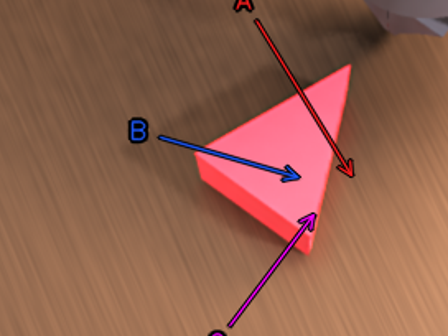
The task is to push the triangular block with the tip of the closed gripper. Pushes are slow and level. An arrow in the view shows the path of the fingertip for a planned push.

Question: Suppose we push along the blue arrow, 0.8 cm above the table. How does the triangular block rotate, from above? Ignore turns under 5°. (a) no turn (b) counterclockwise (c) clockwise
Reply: b
